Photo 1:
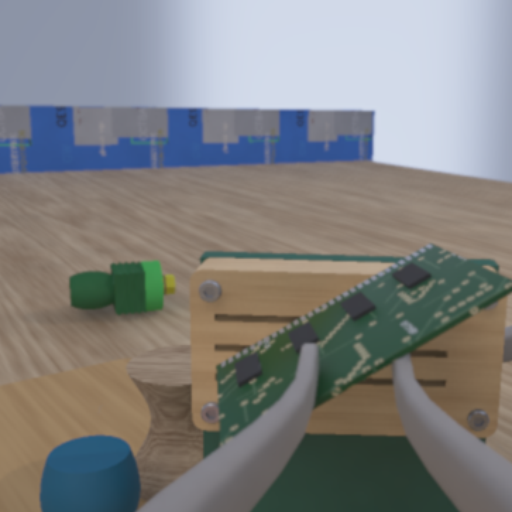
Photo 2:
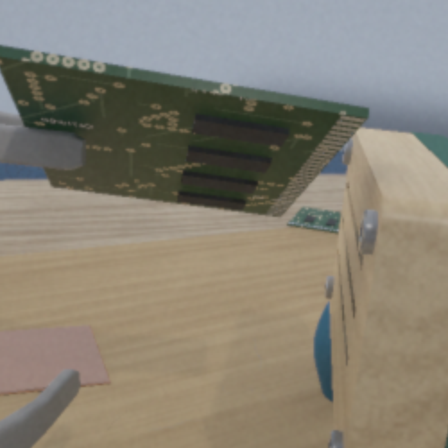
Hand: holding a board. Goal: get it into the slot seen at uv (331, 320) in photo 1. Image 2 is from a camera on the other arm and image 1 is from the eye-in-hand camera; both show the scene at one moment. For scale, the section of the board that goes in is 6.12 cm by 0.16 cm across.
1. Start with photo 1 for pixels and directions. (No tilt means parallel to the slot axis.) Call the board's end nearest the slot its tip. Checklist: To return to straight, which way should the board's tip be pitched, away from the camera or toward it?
The tip should be pitched 5° toward the camera.
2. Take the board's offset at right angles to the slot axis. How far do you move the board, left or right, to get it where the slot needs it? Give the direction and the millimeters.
2 mm right
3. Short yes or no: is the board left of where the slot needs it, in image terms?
Yes
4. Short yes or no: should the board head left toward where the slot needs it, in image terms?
No
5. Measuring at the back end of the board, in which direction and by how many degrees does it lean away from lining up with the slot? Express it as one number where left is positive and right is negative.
-11°
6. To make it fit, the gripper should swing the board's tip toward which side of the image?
Right
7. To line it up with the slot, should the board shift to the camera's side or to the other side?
the other side
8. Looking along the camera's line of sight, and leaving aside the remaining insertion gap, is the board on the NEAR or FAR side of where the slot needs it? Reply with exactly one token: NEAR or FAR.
NEAR
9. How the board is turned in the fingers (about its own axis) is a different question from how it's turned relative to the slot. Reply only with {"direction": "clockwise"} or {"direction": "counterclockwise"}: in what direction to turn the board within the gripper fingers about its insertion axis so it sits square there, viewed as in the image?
{"direction": "clockwise"}
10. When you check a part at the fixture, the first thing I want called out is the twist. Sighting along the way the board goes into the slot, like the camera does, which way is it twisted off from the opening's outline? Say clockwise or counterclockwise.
counterclockwise
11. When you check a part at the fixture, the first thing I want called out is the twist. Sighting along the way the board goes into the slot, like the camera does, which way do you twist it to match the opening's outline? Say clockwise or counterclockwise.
clockwise
